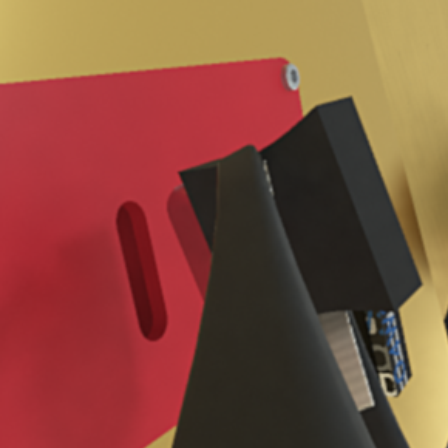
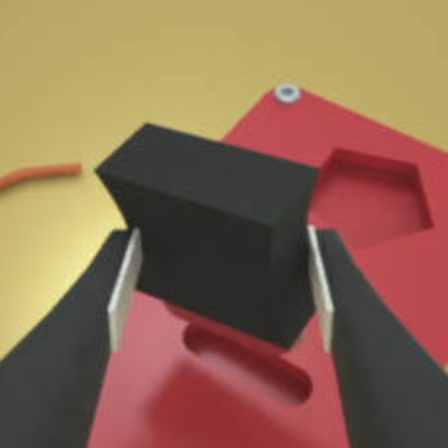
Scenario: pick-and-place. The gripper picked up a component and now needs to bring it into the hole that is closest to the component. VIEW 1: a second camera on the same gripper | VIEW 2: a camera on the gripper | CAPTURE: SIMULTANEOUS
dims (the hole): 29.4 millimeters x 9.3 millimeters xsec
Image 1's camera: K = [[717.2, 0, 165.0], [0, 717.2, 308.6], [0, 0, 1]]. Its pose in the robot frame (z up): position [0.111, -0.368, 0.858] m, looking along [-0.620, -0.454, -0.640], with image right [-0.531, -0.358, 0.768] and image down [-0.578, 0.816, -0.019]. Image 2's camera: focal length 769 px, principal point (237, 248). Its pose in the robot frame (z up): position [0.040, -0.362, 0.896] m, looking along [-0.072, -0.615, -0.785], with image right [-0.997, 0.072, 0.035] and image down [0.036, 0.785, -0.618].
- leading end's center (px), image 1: (202, 262)
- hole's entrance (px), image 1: (142, 272)
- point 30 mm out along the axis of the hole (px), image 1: (269, 263)
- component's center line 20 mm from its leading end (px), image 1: (294, 229)
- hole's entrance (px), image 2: (246, 360)
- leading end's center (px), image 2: (232, 318)
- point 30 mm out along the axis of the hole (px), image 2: (254, 272)
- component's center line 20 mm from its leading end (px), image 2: (216, 238)
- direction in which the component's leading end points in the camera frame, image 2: [0.12, 0.72, 0.68]
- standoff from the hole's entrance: 0.0179 m
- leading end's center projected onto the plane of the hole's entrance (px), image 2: (229, 367)
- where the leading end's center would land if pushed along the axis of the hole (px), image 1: (130, 267)

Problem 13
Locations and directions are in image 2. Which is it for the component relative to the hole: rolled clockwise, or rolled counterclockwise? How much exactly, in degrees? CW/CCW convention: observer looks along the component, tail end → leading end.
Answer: 1° counterclockwise

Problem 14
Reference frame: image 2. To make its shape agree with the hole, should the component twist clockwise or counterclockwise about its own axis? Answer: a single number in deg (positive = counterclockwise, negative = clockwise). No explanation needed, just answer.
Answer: -1

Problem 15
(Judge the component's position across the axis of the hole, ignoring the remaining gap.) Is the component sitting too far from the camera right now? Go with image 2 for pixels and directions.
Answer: No

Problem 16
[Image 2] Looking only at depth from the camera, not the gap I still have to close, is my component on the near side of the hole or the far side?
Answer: It's on the near side.

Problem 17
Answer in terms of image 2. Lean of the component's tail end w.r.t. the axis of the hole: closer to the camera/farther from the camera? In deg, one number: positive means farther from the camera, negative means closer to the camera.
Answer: 8

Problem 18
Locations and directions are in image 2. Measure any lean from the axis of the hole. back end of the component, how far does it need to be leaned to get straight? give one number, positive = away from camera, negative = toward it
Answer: -8°

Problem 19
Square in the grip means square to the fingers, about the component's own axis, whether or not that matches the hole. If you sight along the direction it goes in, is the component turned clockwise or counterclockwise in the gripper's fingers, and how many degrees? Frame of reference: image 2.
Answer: Clockwise, 32 degrees

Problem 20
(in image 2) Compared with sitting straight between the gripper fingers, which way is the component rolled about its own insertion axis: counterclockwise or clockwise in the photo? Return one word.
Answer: clockwise

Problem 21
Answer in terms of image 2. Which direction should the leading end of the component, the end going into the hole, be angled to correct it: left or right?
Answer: left

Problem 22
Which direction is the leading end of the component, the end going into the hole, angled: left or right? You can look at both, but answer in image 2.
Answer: right
